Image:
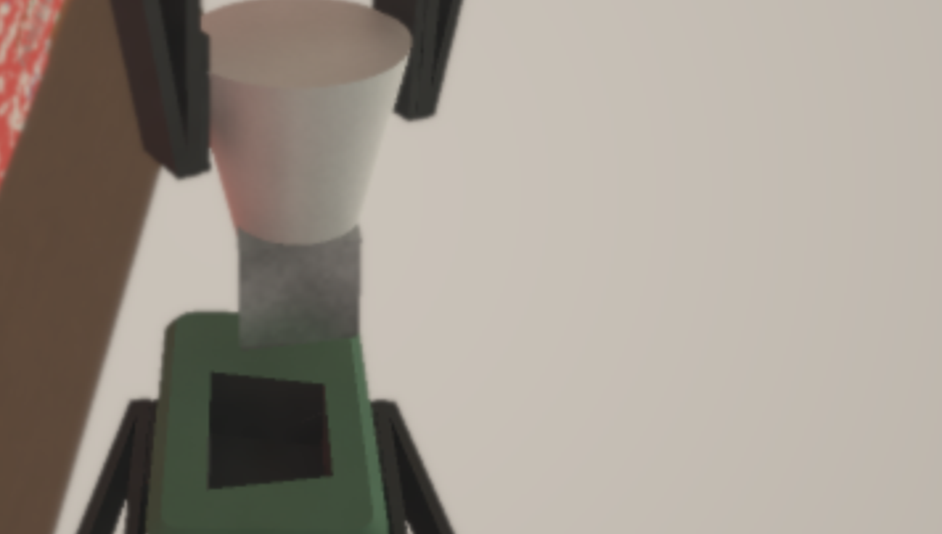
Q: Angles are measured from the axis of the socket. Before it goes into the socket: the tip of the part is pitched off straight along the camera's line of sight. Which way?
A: Toward the lens
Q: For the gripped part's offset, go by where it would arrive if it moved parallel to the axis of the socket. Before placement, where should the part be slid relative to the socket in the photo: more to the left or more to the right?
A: It should be slid more to the left.
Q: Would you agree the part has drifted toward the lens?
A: No
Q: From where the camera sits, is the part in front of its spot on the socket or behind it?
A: behind
